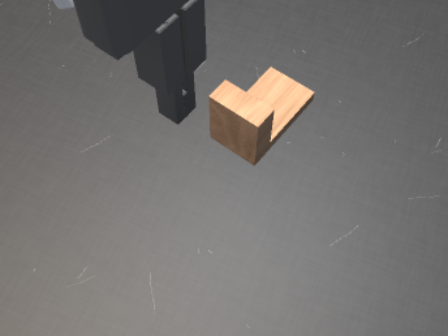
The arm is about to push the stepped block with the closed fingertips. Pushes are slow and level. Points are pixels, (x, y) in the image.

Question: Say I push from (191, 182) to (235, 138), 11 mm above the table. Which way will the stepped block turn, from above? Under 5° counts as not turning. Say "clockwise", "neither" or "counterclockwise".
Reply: neither
